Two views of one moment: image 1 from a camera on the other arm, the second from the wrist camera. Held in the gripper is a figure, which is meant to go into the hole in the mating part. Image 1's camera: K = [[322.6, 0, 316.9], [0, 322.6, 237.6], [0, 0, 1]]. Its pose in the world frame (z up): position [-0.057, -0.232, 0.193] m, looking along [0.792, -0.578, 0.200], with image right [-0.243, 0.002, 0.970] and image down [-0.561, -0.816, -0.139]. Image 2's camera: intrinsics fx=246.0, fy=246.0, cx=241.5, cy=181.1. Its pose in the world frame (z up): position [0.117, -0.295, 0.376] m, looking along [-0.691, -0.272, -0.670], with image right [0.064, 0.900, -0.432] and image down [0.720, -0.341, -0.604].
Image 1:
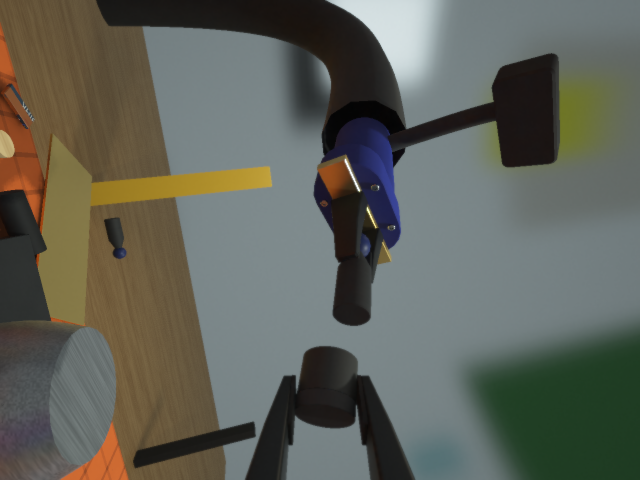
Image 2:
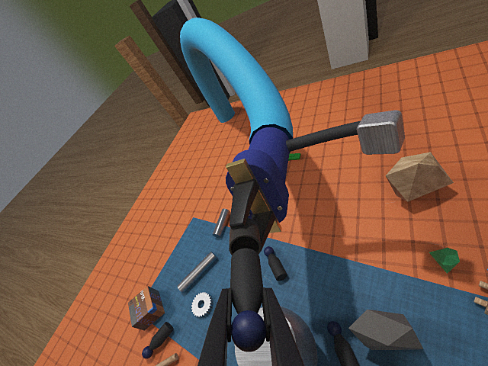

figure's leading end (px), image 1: (351, 315)

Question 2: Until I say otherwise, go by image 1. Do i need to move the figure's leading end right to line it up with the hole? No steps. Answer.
no
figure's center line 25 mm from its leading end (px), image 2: (246, 289)
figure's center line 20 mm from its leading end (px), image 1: (353, 283)
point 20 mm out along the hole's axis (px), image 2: (245, 267)
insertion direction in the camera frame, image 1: [-0.13, 0.67, -0.73]
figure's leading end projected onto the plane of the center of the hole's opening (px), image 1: (348, 358)
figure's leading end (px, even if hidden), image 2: (245, 259)
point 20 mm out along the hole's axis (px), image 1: (334, 321)
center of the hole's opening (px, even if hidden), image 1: (330, 359)
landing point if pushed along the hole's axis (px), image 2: (244, 238)
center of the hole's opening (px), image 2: (245, 248)

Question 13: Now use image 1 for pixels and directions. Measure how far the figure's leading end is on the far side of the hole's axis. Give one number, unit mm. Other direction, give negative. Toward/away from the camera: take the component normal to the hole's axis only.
-3.4

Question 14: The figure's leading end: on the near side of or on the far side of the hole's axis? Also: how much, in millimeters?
3.4 mm to the near side

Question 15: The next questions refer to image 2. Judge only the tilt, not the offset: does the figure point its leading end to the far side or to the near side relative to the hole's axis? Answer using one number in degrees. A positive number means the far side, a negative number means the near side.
0
